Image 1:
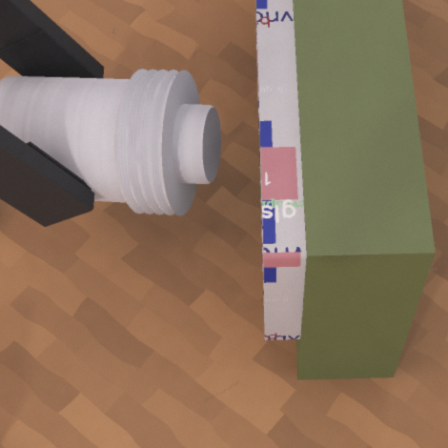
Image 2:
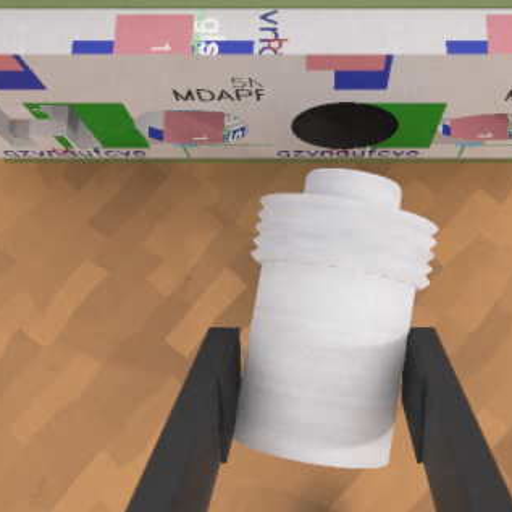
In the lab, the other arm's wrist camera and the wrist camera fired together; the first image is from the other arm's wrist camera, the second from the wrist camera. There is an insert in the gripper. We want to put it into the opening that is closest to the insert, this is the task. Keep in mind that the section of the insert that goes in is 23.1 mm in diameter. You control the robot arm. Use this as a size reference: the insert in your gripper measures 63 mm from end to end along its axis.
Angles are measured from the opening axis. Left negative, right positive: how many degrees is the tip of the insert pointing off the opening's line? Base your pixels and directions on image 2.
10°
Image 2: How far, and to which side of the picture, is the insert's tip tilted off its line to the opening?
10° to the right
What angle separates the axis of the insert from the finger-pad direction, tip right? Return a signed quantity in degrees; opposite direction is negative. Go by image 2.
10
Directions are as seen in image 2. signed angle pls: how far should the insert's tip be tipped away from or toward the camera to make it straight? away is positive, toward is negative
+7°
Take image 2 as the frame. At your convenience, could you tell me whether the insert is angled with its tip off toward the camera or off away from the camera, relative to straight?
Toward
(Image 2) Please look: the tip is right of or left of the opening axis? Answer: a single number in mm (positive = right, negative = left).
2.2
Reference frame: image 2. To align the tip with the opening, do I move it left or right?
left
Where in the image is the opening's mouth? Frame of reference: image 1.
(259, 136)
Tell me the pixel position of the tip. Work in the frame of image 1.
(212, 144)
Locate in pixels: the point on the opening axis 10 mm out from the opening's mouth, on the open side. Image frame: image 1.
(225, 137)
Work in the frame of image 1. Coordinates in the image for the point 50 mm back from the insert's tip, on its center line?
(52, 138)
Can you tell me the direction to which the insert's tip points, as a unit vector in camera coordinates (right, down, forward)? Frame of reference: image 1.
[0.98, 0.06, -0.18]
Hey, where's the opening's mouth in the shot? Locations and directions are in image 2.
(344, 127)
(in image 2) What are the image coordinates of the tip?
(354, 181)
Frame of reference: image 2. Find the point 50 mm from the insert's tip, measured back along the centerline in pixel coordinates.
(319, 390)
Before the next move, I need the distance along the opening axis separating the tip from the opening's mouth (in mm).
13.9 mm
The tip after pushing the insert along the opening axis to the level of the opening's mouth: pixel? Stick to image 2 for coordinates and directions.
(353, 128)
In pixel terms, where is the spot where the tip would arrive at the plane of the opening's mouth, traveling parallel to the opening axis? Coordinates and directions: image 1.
(259, 143)
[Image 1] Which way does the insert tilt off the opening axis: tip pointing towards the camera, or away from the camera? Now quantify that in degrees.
towards, 12°
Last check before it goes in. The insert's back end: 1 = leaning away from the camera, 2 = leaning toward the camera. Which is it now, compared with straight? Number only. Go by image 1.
1
